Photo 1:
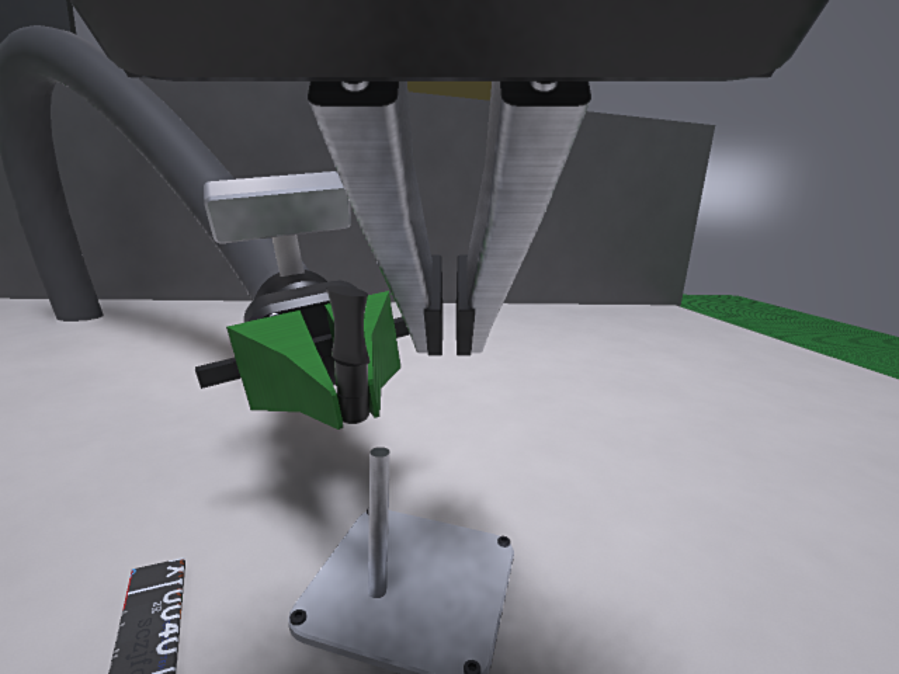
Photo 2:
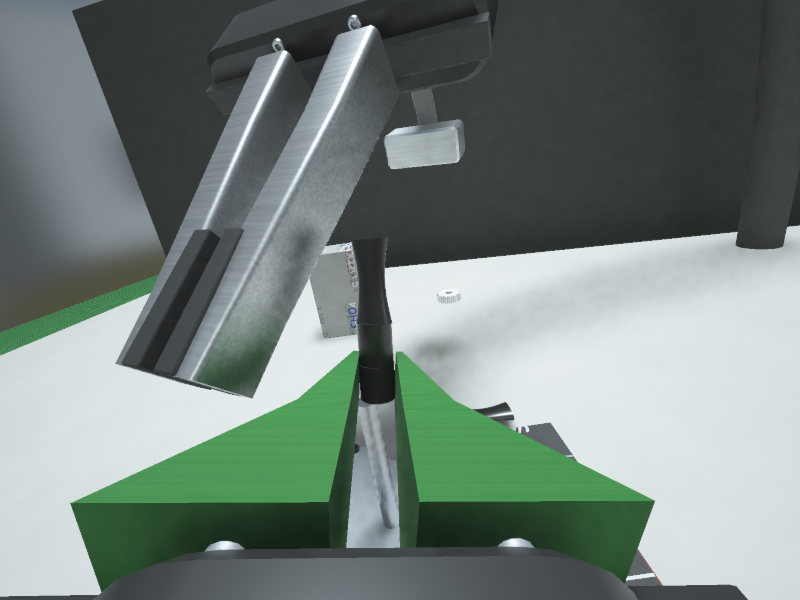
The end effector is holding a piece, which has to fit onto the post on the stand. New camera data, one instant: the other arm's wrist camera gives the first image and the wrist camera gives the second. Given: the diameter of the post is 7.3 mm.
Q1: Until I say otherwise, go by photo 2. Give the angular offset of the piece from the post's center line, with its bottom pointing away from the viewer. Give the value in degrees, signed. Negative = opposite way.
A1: -11
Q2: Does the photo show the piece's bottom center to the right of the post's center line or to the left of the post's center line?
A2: Right
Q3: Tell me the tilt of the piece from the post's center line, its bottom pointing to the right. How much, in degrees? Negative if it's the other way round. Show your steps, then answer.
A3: Bottom at [378, 397]
50 mm back along its center line: [368, 241]
If it were straight, that would be at [348, 246]
The difference has a component of 22.5 px to the right
At about 3.43 px/mm, that's 22.5 / 3.43 = 6.6 mm
Its top leans asin(6.6 / 50) = 8° that way, so its bottom points to the left
Answer: -8
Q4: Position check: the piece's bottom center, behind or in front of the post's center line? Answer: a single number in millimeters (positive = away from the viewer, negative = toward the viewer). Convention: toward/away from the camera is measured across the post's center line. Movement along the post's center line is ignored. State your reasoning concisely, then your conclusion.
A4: Photo 2: bottom at [378, 397], post at [366, 400]
Photo 1: bottom at [354, 414], post at [380, 452]
Let g be the gap along the axis, d the offset away from photo 2's camera, and s the offset to the right in photo 2
s ≈ 4.4 mm
In photo 2 it looks 0.1 mm out along the axis: 0.82 g + 0.57 d - 0.01 s = 0.1
In photo 1 it looks 13.7 mm out along the axis: 0.87 g - 0.44 d - 0.21 s = 13.7
Solving: g = 9.8 mm, d = -13.9 mm
Answer: -13.9
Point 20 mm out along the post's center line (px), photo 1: [381, 401]
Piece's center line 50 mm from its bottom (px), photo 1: [347, 292]
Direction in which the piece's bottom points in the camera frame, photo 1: [-0.05, 0.87, 0.49]
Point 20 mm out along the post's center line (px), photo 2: [356, 353]
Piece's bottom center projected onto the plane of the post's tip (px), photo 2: [383, 421]
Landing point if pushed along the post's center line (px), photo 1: [353, 438]
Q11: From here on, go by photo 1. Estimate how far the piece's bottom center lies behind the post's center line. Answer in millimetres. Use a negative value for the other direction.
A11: 10.8
